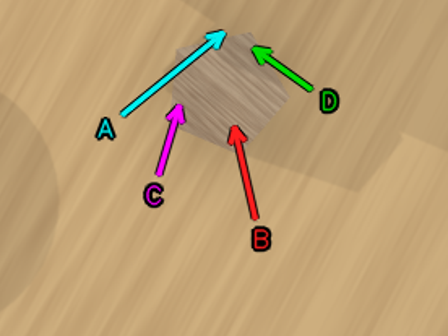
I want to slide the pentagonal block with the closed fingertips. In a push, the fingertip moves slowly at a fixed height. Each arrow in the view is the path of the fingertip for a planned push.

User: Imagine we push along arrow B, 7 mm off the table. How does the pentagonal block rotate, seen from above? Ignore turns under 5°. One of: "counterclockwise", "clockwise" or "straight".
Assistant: straight
